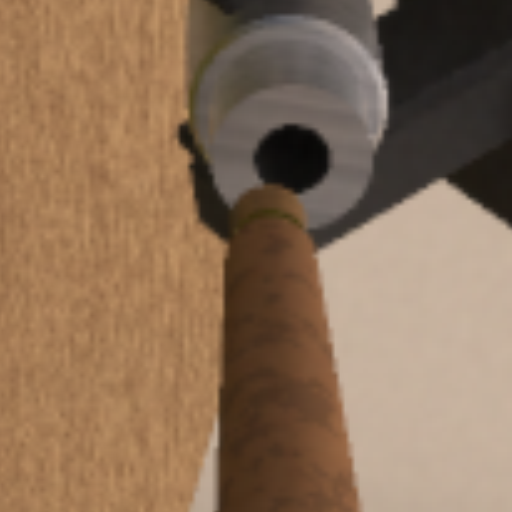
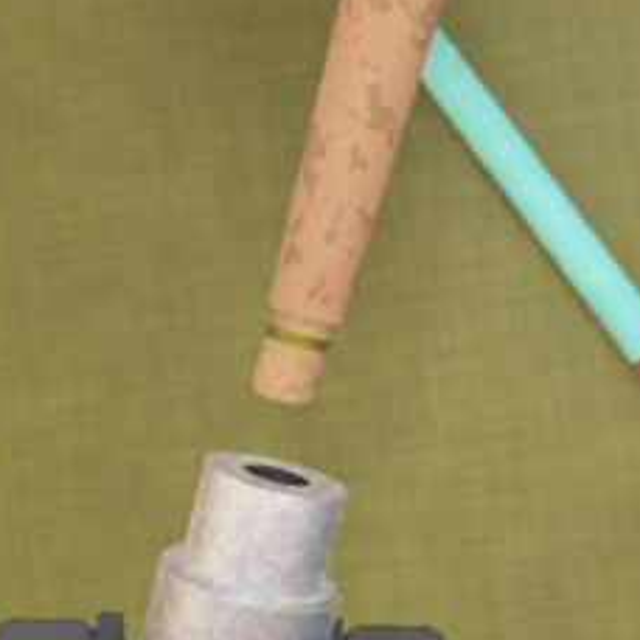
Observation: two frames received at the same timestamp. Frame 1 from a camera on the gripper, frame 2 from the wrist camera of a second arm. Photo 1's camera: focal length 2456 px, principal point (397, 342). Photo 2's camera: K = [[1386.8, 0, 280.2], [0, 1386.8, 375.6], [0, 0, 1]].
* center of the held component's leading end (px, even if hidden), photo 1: (267, 214)
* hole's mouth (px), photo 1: (292, 159)
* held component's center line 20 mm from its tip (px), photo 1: (277, 366)
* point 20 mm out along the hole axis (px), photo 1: (305, 309)
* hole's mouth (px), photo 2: (276, 475)
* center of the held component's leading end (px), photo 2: (281, 396)
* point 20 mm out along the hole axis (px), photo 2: (342, 211)
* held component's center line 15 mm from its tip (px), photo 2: (335, 202)
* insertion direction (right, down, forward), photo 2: [-0.24, 0.96, 0.15]
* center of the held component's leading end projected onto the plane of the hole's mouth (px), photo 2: (263, 466)
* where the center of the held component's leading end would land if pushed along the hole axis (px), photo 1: (265, 175)

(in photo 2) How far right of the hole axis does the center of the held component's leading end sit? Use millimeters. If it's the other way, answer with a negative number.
-1.1

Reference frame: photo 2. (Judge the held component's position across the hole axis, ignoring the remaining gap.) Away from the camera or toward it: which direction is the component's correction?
Toward the camera.
